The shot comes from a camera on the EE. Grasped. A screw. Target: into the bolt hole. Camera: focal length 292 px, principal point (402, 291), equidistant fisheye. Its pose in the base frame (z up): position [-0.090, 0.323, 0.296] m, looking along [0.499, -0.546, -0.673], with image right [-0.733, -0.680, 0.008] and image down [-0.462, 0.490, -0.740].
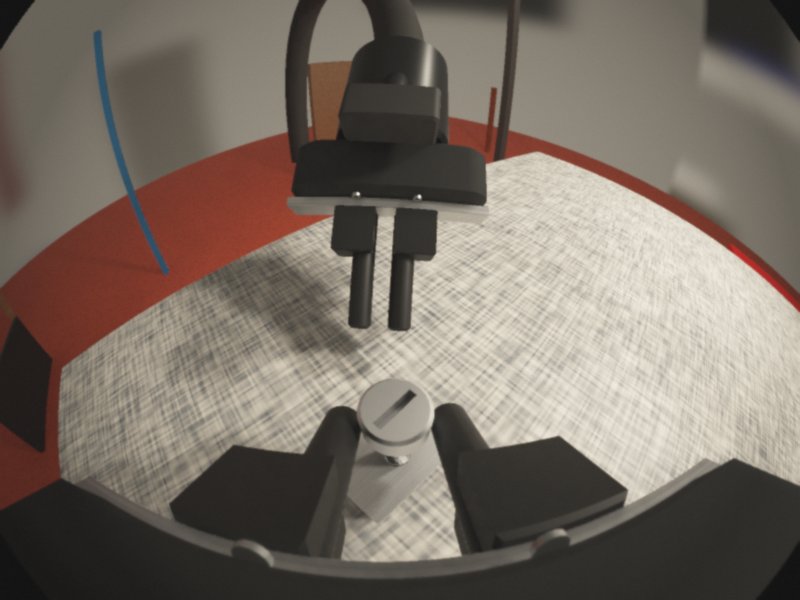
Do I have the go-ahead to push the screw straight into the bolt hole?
Yes. It's lined up and straight, so guide it straight in.

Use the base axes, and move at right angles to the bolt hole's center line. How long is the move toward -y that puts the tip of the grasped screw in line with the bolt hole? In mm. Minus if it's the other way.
-0.1

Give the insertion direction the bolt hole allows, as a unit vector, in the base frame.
[0.00, 0.00, -1.00]

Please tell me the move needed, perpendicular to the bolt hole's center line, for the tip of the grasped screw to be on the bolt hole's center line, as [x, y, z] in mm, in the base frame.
[0.1, 0.1, 0.0]

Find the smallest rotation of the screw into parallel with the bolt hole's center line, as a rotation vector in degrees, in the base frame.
[0, 0, 0]
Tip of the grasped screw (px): (396, 452)
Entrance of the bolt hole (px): (396, 453)
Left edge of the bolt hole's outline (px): (382, 453)
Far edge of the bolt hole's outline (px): (396, 440)
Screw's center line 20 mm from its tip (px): (396, 438)
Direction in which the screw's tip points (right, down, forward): [-0.01, 0.74, 0.67]
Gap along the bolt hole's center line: 1.1 mm
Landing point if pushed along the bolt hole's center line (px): (396, 453)
